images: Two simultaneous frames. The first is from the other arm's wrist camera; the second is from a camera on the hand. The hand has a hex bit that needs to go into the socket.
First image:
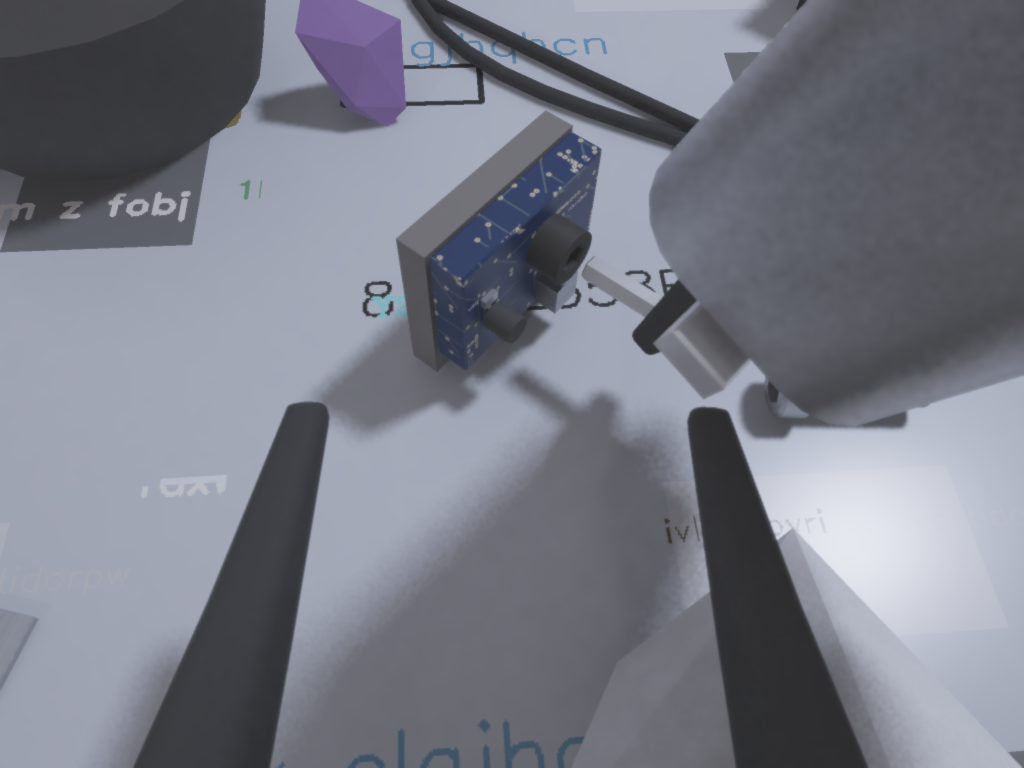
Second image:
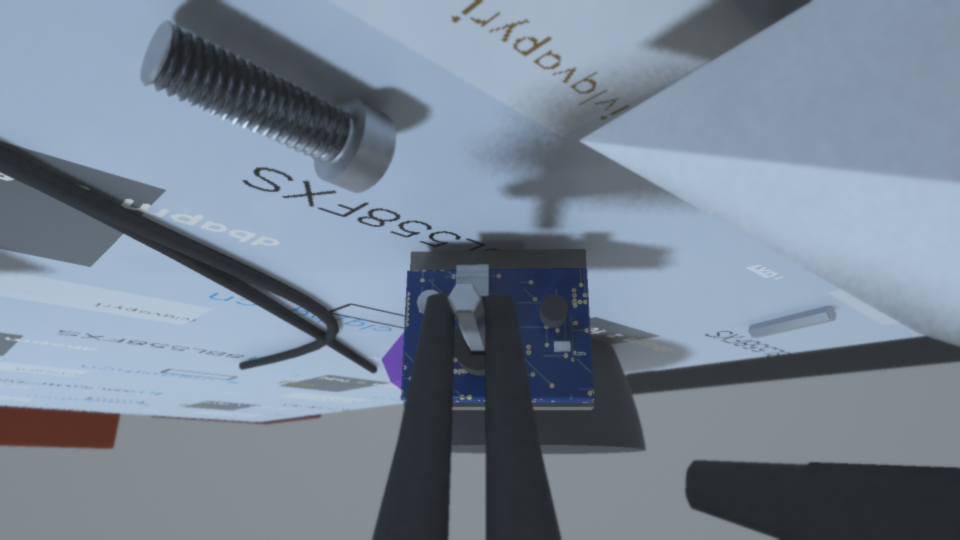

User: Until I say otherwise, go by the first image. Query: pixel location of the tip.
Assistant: (588, 266)
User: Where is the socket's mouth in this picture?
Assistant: (574, 258)
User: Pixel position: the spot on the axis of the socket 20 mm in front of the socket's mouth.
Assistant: (645, 302)
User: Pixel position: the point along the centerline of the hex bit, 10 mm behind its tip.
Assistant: (623, 289)
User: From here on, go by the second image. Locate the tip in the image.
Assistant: (477, 339)
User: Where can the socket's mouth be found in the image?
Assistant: (479, 342)
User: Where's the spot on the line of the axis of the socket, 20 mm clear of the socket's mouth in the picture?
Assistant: (473, 323)
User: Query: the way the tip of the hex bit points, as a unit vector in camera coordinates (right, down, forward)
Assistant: [0.07, 0.32, 0.94]
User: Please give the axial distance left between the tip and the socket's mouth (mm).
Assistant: 4.0
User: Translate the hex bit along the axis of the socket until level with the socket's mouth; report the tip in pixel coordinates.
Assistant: (479, 342)
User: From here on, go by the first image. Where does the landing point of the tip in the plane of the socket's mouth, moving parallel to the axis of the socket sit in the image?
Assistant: (574, 258)
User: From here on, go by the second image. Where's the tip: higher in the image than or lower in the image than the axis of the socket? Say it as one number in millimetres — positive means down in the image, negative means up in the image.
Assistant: 0.0
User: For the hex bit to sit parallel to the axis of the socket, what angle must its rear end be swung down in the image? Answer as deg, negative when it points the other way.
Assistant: 0
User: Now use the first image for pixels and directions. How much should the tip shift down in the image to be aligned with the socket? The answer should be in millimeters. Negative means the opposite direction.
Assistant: 0.1
